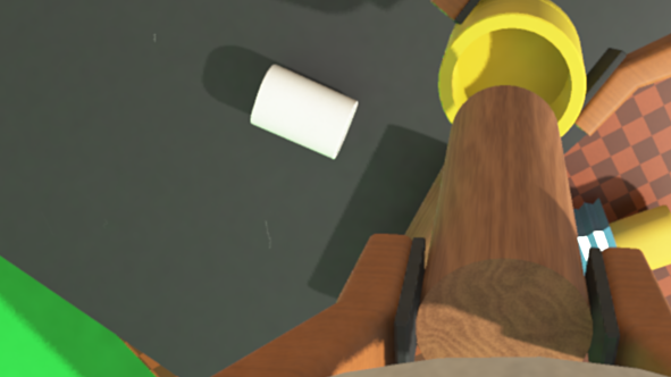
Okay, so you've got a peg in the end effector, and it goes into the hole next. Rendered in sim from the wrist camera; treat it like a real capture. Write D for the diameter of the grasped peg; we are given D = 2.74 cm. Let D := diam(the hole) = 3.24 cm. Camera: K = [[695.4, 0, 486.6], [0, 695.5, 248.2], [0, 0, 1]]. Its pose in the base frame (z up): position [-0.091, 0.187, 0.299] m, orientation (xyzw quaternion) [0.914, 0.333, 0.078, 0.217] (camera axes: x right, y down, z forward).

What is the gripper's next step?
Tilt the peg's tail end 3 degrees to the far side, pivoting on its tip. Move the peg 6 mm to the near side. Then slide it straight in.
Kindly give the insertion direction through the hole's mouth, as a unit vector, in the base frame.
[-0.04, 0.13, -0.99]
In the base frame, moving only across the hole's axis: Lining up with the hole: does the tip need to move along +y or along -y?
+y
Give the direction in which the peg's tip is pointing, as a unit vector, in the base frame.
[-0.04, 0.08, -1.00]
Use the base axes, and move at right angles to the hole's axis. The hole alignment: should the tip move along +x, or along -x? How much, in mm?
-x, 3 mm
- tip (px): (504, 138)
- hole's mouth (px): (511, 88)
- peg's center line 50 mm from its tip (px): (504, 240)
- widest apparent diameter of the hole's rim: 120 px
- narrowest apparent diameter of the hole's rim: 115 px
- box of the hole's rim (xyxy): [451, 27, 571, 143]
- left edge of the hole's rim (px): (451, 83)
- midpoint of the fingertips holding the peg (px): (504, 271)
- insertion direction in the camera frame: [0.06, -0.56, 0.83]
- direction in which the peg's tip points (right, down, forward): [0.02, -0.52, 0.85]
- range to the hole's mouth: 19.2 cm
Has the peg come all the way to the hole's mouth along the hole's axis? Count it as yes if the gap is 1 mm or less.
no
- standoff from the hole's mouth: 19 mm
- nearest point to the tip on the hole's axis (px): (509, 116)
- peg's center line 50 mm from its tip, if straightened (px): (495, 249)
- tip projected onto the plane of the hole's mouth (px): (507, 108)
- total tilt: 3 degrees
